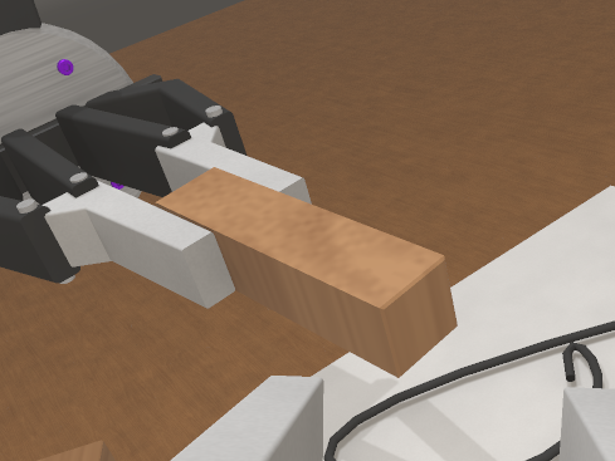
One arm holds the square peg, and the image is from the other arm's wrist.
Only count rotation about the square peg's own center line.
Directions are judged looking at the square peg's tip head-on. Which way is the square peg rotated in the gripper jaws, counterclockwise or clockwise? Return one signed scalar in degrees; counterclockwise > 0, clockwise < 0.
+2.0
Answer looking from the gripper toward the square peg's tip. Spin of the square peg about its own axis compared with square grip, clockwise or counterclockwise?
Clockwise
